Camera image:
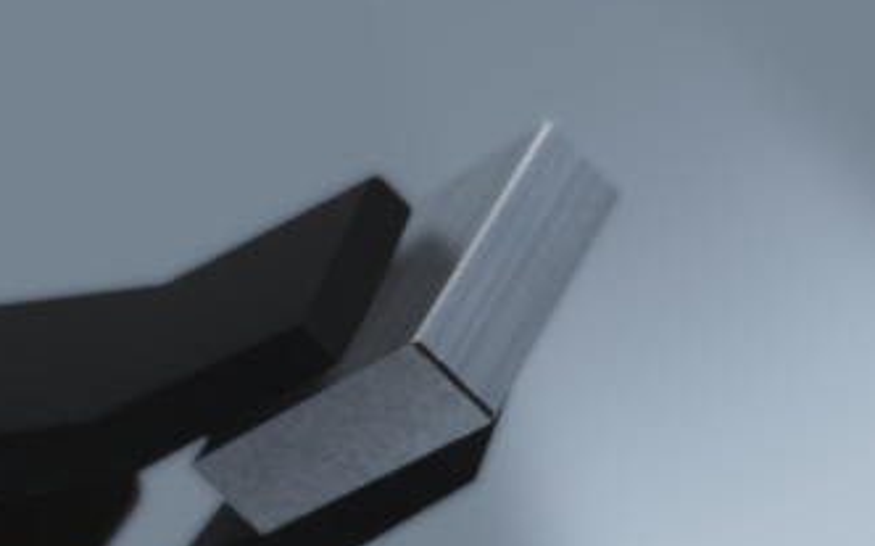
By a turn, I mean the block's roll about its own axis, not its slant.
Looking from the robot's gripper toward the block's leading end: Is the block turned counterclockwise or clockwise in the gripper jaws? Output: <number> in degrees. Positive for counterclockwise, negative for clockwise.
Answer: 4

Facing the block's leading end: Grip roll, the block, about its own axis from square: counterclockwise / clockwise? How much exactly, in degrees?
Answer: Clockwise, 4 degrees
